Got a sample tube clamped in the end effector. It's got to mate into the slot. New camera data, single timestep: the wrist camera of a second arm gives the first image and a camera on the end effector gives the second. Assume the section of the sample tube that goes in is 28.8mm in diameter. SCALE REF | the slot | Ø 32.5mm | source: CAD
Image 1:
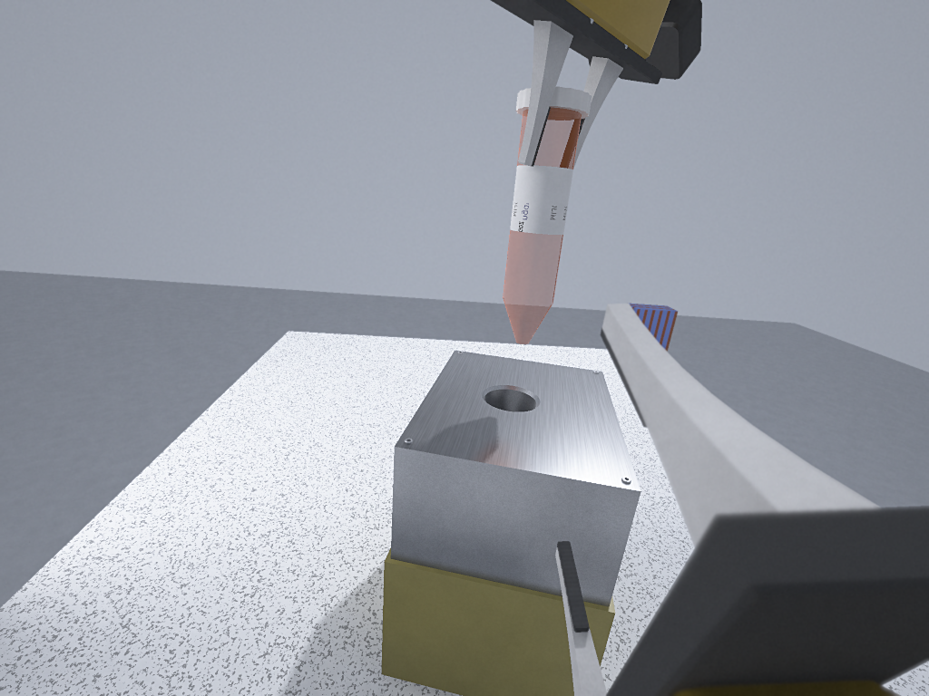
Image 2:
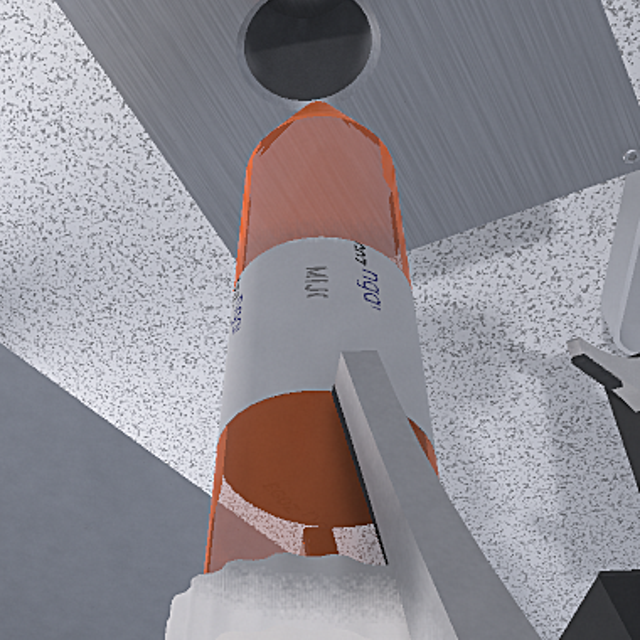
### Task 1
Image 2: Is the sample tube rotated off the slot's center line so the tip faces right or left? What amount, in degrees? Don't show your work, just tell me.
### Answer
right, 1°

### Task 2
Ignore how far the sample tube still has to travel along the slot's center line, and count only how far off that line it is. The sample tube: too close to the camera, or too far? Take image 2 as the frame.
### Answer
Too close
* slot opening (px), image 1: [510, 397]
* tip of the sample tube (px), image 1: [522, 342]
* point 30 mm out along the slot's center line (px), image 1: [516, 352]
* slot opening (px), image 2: [307, 48]
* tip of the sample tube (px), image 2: [317, 115]
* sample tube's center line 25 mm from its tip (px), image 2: [318, 177]
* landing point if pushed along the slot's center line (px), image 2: [315, 44]
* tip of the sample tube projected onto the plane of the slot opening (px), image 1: [514, 398]
